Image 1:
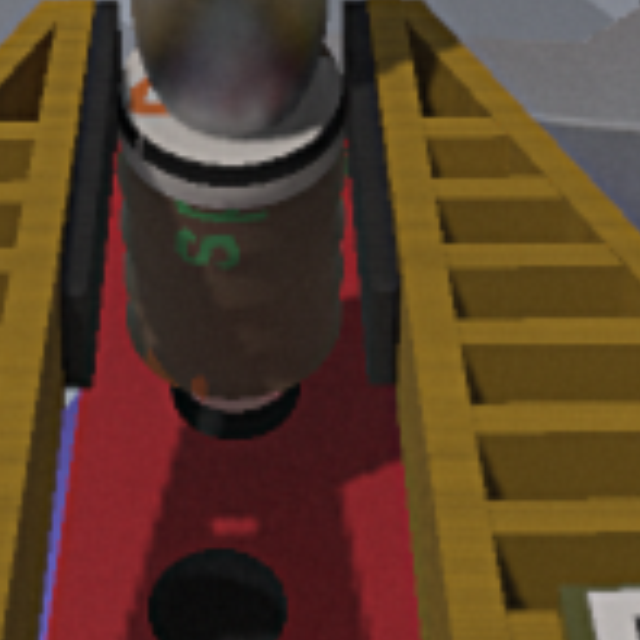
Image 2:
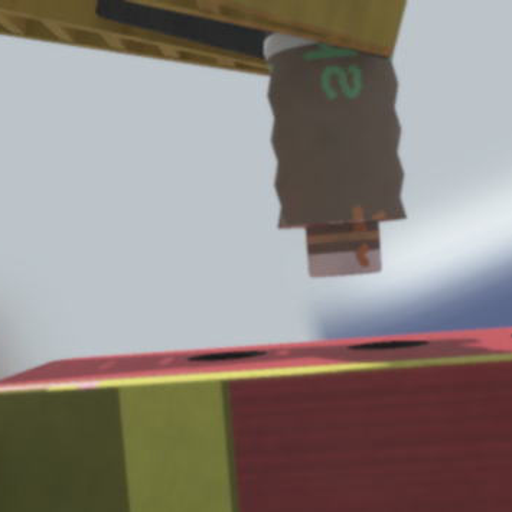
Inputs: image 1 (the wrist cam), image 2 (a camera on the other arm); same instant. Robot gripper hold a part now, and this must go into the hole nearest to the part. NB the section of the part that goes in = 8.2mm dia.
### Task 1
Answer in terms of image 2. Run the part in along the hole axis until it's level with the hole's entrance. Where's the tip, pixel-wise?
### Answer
[350, 347]
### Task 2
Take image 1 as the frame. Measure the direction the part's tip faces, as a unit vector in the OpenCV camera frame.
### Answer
[0.00, 0.71, 0.71]
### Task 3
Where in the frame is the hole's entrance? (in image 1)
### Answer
[235, 387]
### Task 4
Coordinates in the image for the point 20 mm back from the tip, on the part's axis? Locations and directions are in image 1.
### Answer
[232, 165]
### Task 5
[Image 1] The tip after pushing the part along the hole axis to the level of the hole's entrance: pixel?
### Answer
[235, 435]
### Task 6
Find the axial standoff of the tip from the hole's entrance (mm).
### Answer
8.1
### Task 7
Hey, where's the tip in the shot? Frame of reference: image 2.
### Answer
[345, 275]
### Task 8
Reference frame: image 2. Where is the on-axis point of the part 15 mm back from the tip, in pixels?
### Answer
[335, 137]
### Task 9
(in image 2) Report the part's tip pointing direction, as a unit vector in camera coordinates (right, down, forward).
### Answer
[0.08, 0.99, 0.09]
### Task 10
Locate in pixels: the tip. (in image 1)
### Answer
[234, 364]
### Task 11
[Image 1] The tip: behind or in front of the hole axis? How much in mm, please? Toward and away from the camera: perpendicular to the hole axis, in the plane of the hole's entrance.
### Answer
4.2 mm in front
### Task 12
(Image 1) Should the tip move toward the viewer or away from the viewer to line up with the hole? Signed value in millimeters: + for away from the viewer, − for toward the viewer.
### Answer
4.2
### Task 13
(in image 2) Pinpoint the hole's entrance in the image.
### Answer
[388, 344]
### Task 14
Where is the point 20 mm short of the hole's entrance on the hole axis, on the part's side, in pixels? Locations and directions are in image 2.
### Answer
[376, 163]
